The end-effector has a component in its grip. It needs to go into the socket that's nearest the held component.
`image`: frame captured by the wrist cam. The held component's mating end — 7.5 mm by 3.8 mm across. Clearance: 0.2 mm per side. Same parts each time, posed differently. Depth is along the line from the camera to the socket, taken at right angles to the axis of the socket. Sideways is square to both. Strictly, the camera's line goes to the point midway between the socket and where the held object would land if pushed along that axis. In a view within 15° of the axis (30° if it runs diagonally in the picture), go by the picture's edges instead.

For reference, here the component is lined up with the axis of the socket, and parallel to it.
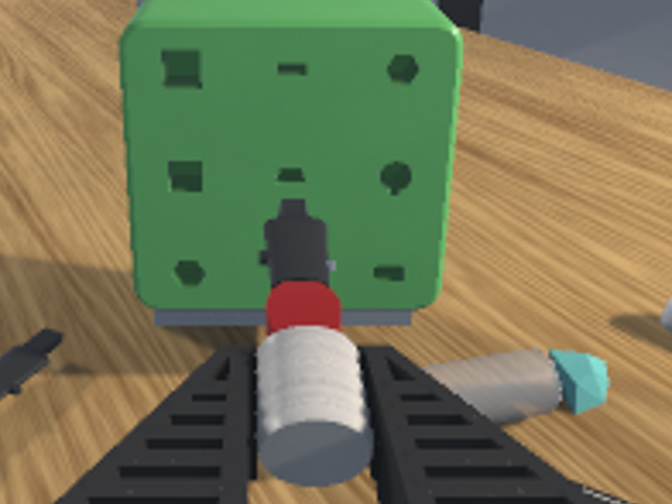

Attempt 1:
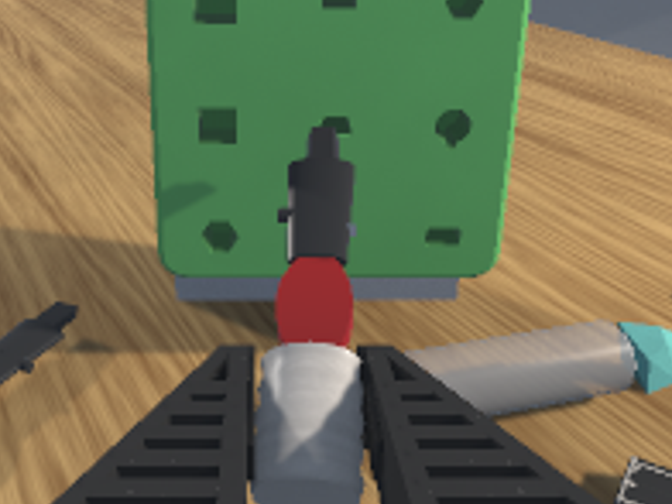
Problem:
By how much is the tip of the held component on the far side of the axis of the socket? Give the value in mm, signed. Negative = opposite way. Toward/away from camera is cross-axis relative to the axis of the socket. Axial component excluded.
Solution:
-0.8
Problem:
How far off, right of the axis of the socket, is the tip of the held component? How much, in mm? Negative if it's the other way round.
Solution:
-3.1
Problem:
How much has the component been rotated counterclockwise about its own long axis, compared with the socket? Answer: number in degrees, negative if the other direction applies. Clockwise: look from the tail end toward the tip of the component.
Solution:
2.7
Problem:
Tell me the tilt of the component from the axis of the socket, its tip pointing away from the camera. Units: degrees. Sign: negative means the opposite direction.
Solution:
-17.3
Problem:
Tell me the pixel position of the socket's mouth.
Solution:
(335, 126)
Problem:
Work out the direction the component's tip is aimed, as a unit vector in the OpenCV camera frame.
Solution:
[0.09, -0.65, 0.75]

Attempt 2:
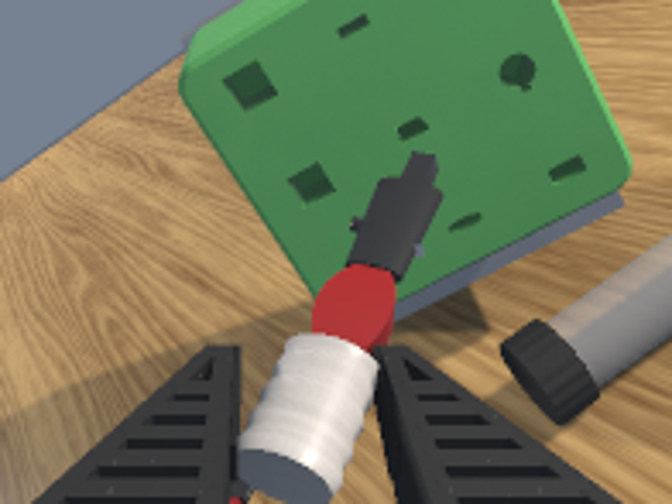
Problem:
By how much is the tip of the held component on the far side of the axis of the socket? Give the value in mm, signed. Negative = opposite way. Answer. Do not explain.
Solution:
3.5
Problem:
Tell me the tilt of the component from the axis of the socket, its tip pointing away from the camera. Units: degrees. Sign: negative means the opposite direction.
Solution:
-1.5
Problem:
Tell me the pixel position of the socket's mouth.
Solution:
(411, 129)
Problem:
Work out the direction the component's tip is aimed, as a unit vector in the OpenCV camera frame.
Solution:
[0.39, -0.56, 0.74]
